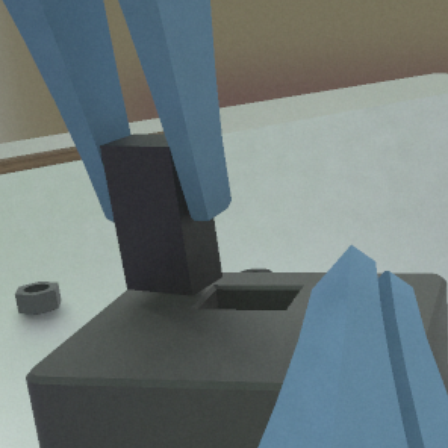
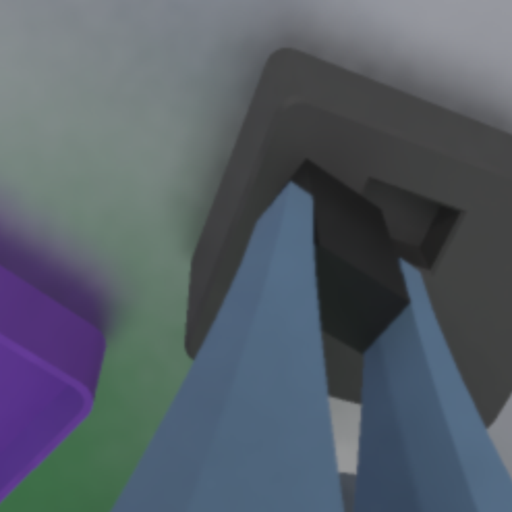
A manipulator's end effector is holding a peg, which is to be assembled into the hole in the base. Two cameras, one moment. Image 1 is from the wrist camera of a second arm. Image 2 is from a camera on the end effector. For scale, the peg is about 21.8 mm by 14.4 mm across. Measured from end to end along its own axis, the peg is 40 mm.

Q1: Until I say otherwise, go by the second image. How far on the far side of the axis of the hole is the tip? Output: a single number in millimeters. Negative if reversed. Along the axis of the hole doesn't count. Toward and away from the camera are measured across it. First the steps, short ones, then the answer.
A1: The second image: tip at (325, 207), hole at (401, 228)
The first image: tip at (175, 283), hole at (248, 297)
Let g be the gap along the axis, d the offset away from the second image's camera, and s the offset to the right in the second image
s ≈ -15.3 mm
In the second image it looks -11.5 mm out along the axis: 0.49 g + 0.87 d + 0.07 s = -11.5
In the first image it looks 5.9 mm out along the axis: 0.94 g - 0.31 d + 0.13 s = 5.9
Solving: g = 3.7 mm, d = -14.1 mm
=> -14.1

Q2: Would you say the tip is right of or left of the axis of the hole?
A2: Left

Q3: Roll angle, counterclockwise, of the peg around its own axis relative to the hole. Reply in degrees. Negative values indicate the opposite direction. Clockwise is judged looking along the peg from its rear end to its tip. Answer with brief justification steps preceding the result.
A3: Across its tip, its midline runs from (306, 230) to (344, 184)
Matched to the hole, that would run from (313, 233) to (337, 180)
So it's rolled about 15° clockwise
=> -15

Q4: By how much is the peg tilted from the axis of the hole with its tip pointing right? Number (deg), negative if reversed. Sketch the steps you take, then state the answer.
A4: Tip at (325, 207)
30 mm back along its center line: (337, 274)
If it were straight, that would be at (342, 272)
The difference has a component of 5.3 px left
At about 5.09 px/mm, that's 5.3 / 5.09 = 1.0 mm
Its rear end leans asin(1.0 / 30) = 2° that way, so its tip points right
=> 2

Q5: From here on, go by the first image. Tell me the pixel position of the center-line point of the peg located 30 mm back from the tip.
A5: (157, 177)

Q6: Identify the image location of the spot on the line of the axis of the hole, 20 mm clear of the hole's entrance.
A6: (241, 226)

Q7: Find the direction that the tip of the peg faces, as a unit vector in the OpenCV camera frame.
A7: [0.08, 0.93, 0.36]

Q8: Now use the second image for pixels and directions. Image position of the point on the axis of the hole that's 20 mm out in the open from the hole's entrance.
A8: (419, 269)

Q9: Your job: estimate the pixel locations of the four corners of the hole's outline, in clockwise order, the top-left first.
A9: (370, 181), (462, 213), (431, 272), (341, 243)

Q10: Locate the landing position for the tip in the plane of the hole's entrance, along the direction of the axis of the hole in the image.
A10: (323, 200)

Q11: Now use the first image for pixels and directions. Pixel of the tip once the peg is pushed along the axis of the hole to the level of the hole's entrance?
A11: (176, 295)
